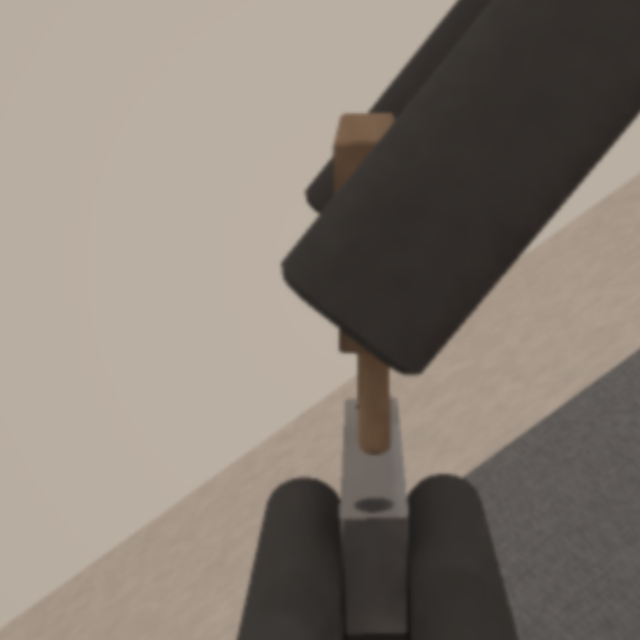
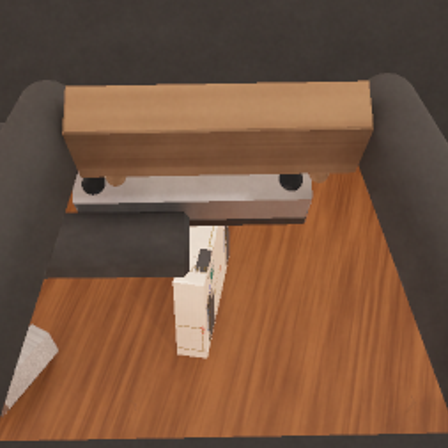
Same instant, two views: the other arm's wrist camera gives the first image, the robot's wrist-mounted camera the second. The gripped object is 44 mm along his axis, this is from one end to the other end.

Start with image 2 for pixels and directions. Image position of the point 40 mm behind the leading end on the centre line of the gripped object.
[217, 113]

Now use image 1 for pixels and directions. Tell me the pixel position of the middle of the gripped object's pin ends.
[373, 404]

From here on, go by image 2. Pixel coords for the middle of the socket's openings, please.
[192, 181]

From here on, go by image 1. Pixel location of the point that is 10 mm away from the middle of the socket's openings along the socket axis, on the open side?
[371, 387]

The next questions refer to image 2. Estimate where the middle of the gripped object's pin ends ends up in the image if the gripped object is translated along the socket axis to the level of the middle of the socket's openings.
[217, 182]

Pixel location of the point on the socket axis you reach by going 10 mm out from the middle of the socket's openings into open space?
[190, 168]

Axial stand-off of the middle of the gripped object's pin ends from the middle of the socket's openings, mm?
6 mm

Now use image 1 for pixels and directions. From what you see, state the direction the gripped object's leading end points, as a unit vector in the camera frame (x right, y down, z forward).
[0.02, 0.98, 0.19]

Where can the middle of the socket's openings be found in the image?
[372, 450]

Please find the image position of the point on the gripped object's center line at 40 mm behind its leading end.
[367, 150]

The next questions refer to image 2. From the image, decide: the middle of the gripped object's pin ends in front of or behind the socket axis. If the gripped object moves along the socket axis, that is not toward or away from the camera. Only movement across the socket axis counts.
In front

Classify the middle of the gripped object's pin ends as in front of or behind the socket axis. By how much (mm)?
In front, 1 mm

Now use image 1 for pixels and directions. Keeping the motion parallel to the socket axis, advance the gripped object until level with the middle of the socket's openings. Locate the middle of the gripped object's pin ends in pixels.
[374, 437]

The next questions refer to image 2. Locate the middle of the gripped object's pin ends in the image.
[217, 175]
